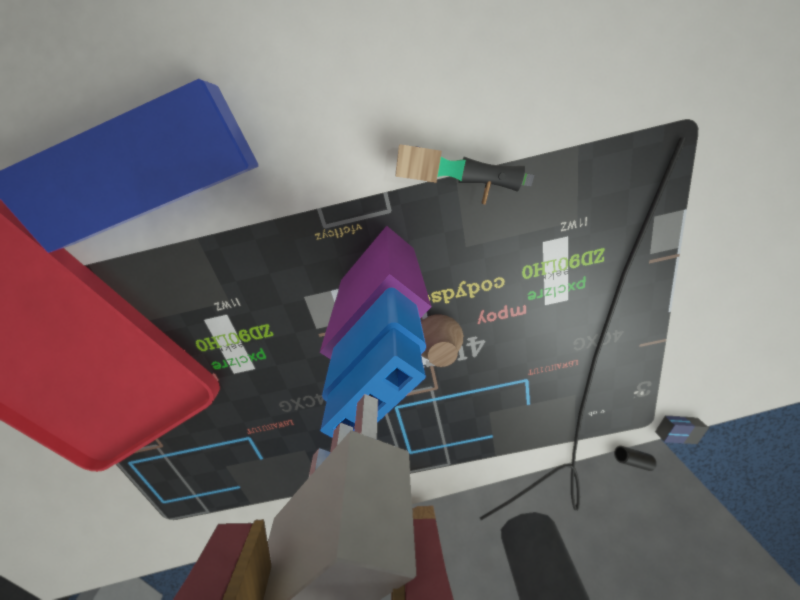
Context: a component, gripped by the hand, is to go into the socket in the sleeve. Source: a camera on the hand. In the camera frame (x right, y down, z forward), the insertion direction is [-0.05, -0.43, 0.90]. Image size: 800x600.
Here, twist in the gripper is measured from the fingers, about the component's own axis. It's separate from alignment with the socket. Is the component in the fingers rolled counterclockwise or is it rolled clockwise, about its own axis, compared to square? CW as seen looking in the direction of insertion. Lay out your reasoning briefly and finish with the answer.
Across its leading end, its midline runs from (337, 426) to (349, 431)
Square in the fingers, that would run from (336, 429) to (350, 429)
So it's rolled about 32° clockwise
=> clockwise

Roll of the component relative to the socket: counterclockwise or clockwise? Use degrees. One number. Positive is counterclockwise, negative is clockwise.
8

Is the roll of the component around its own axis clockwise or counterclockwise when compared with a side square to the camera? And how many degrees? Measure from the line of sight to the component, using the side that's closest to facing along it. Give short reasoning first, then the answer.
Across its leading end, its midline runs from (337, 426) to (349, 431)
Square to the camera, that would run from (336, 428) to (350, 429)
So it's rolled about 23° clockwise
=> clockwise, 23°

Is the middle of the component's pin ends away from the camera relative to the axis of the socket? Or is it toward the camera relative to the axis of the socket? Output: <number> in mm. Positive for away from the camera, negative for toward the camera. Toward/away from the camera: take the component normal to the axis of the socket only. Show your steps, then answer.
Leading end at (343, 429), socket at (371, 404)
Gap along the axis ≈ 13.1 mm
Pushed straight in, it lands at (348, 393)
Its miss has a component of 9.5 px toward the camera
Scale that way ≈ 2.65 px/mm
Offset = 9.5 / 2.65 = 3.6 mm
=> -3.6

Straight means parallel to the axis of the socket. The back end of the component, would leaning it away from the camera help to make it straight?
No

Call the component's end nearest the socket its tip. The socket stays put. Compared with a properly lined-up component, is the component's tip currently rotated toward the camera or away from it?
The tip is rotated 6° toward the camera.
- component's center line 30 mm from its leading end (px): (324, 576)
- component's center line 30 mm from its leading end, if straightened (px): (324, 566)
